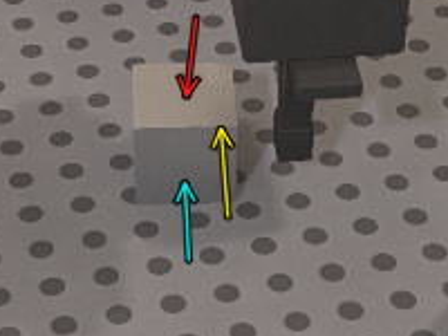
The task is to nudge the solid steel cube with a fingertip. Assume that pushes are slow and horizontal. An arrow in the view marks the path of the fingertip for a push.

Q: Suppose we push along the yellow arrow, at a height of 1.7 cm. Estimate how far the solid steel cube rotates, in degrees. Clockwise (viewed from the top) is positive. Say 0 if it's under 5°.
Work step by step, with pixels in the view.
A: The push goes from (227, 217) to (221, 128).
In the view, it goes mostly up.
The center of mass is at (183, 133).
The push's line passes right of the center of mass.
Pushing up, right of the center of mass, turns it counterclockwise.
Answer: -42
